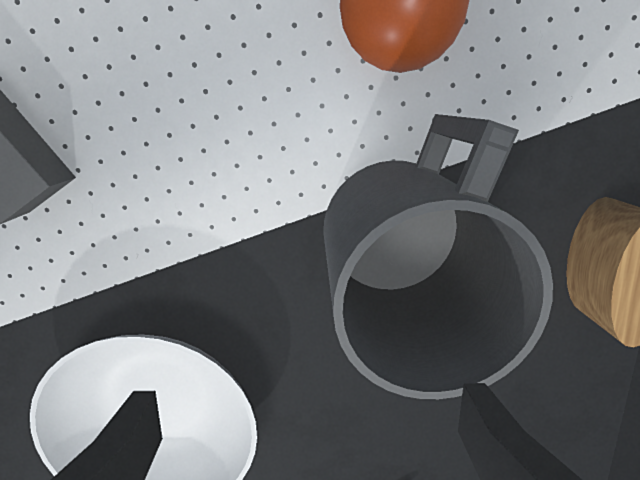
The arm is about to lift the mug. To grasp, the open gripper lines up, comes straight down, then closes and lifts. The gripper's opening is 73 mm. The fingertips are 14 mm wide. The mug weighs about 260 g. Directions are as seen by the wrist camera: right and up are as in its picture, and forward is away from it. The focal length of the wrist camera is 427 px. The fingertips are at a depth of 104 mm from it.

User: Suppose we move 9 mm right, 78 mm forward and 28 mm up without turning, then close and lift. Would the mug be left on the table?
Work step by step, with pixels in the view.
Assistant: Open fingertips: (249, 273) and (421, 270)
Their height above the table: 78 mm
Way in: clear.
The fingers overlap it by 24 mm from their tips.
Width at the pads: 5 mm
Once gripped, the pads press on it about 5° from head-on.
Weight: about 260 g
Center of mass: (412, 243), 41 mm horizontally from the middle of where it's gripped
The pads can hold that.
Answer: No.

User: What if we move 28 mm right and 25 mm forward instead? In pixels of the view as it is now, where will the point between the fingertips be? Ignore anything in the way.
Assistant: (405, 378)
